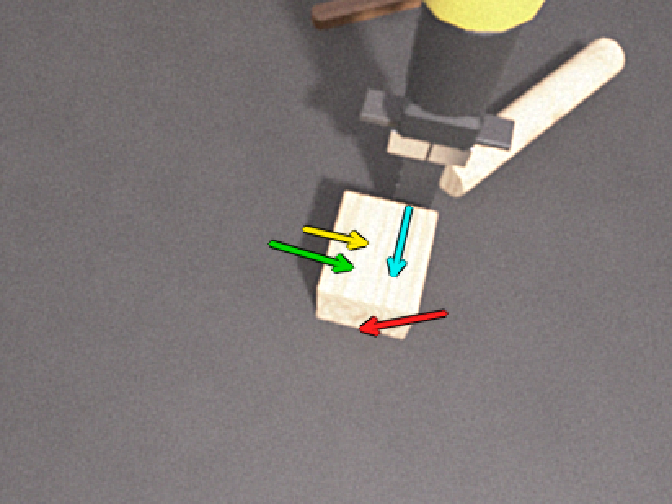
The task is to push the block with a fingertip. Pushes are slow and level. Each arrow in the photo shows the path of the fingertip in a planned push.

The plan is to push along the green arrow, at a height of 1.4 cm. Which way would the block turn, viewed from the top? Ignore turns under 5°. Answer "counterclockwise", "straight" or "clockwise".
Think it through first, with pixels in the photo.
The push goes from (271, 243) to (349, 267).
In the photo, it goes mostly right.
The center of mass is at (374, 267). Projected to the push's height, it's at (372, 274).
The push's line passes through the center of mass.
Pushing right, through the center of mass, slides it with almost no turn.
Answer: straight
